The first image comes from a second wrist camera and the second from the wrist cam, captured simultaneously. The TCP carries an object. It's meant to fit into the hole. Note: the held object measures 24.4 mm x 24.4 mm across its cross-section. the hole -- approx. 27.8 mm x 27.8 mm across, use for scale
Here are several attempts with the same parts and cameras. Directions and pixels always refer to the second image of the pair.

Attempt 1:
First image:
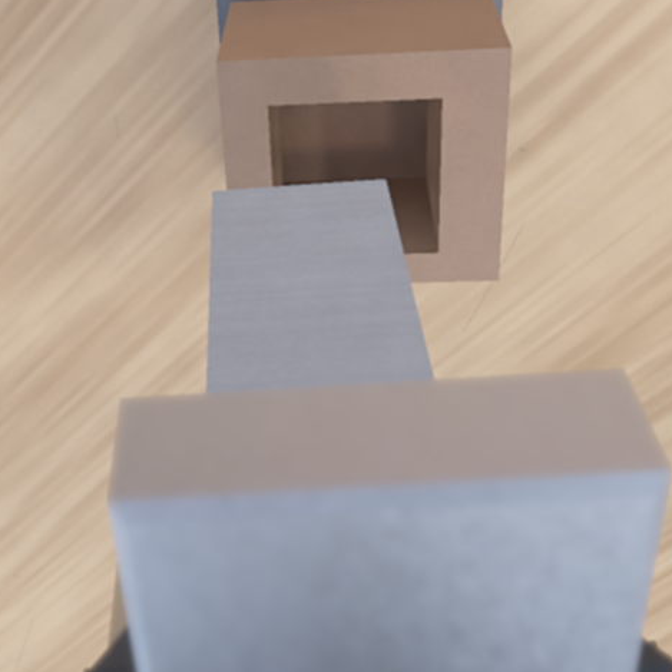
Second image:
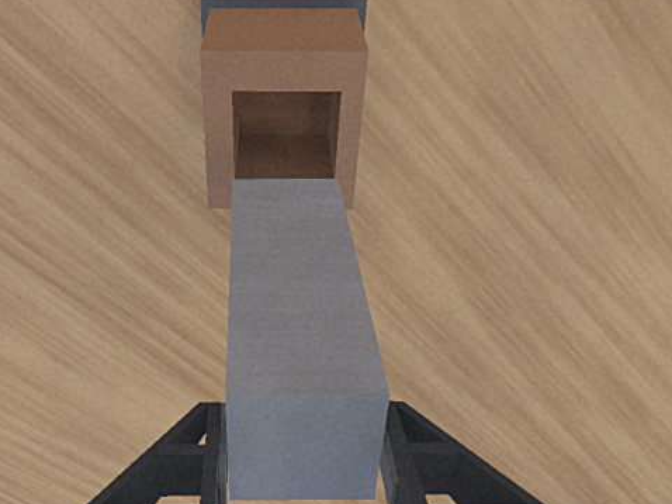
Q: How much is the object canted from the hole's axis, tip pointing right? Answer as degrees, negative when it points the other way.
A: -2
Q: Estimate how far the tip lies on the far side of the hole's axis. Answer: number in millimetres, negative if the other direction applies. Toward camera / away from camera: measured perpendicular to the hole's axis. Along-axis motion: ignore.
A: 8.3
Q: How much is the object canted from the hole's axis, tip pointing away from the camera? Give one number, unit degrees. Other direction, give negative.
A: 4
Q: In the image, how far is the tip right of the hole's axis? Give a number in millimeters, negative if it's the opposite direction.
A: -0.6
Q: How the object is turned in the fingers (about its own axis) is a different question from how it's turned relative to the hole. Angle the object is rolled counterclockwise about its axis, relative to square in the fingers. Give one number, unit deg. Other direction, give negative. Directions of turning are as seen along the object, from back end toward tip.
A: 0
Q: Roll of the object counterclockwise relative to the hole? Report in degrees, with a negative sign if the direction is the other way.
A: 0
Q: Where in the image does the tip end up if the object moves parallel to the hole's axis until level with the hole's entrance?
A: (283, 168)
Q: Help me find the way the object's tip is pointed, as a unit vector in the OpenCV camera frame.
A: [0.00, -0.56, 0.83]

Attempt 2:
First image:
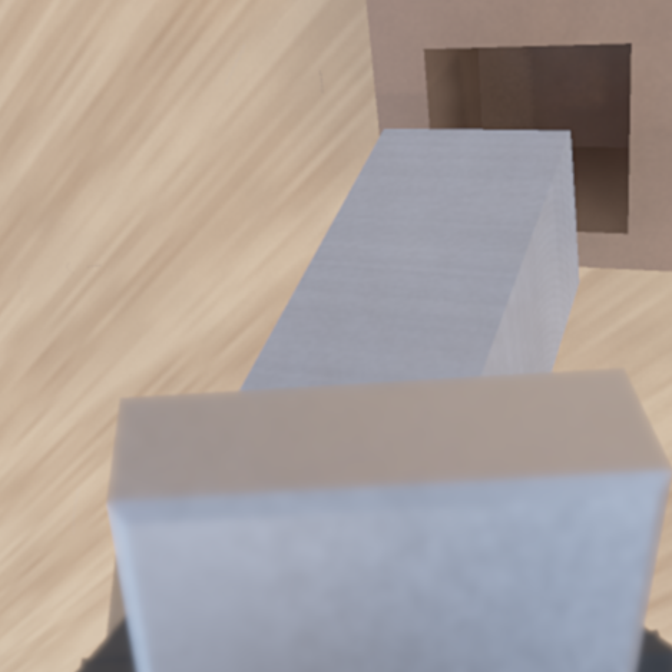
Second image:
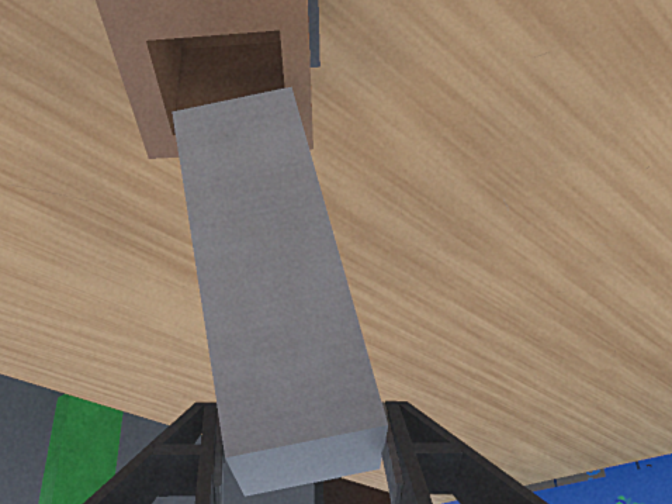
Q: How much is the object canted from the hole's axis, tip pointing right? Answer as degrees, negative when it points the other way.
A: -11
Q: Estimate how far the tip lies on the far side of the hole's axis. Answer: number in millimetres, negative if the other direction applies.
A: 2.7
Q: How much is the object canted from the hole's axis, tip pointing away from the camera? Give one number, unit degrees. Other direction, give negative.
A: 0
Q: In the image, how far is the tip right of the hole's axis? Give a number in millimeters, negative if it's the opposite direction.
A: 4.5
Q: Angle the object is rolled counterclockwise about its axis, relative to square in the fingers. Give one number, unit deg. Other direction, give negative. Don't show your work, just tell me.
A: 6
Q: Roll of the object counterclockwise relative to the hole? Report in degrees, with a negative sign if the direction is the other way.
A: 0
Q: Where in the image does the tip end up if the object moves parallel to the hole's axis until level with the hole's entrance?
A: (241, 97)
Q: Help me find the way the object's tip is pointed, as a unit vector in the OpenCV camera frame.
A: [-0.16, -0.84, 0.52]
